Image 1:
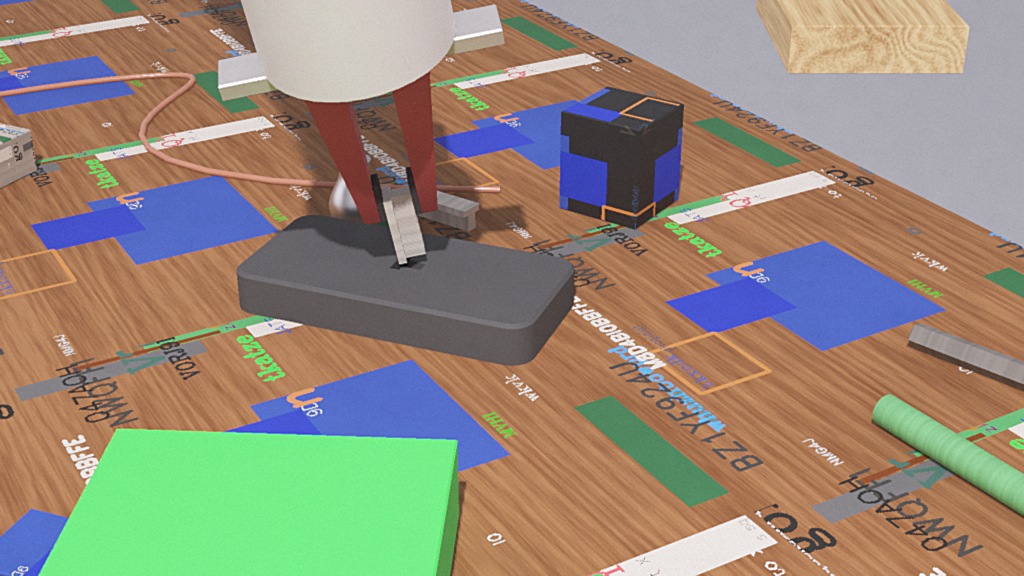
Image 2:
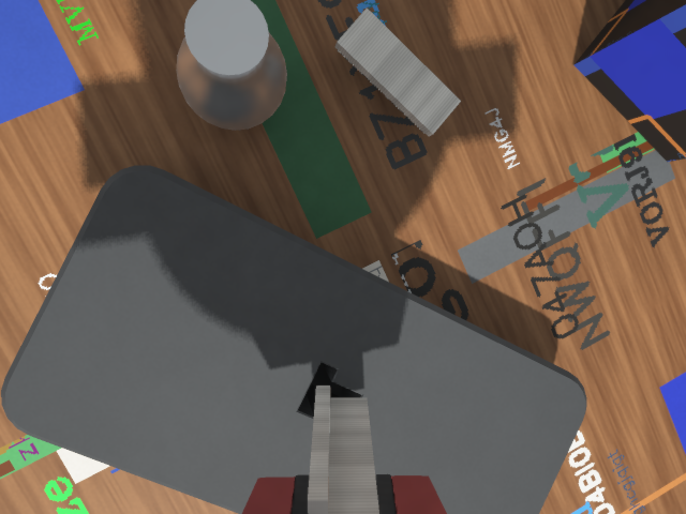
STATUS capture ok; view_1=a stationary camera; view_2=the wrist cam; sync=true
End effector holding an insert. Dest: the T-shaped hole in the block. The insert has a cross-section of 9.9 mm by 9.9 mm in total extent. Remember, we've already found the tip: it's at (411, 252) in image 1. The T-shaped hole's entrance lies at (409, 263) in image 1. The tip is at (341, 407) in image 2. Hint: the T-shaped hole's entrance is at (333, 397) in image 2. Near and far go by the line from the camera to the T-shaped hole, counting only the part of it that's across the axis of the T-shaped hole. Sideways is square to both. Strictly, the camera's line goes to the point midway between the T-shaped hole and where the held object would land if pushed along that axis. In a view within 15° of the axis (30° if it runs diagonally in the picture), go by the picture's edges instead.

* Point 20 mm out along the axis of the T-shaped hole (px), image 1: (407, 213)
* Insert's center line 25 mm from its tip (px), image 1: (398, 199)
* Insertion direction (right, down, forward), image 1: [0.00, 0.88, 0.47]
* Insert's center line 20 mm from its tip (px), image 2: (343, 483)
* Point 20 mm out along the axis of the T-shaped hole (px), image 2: (353, 438)
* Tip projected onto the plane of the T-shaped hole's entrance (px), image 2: (337, 399)
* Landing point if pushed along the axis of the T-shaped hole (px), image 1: (412, 264)
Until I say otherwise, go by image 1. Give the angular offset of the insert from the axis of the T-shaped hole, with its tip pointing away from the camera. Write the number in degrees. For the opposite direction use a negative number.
+15
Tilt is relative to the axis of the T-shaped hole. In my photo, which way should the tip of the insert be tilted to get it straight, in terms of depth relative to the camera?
Toward the camera
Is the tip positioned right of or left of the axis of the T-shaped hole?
Right
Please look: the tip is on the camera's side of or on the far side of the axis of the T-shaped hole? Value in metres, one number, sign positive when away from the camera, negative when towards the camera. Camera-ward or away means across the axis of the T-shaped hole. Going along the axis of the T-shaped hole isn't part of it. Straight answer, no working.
-0.0005
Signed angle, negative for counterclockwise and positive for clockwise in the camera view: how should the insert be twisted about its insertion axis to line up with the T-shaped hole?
29°
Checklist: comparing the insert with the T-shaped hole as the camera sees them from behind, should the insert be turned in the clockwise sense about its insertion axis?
Yes
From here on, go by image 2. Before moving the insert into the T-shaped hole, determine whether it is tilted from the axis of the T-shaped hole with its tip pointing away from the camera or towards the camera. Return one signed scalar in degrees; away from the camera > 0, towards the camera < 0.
-9
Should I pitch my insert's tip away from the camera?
Yes.
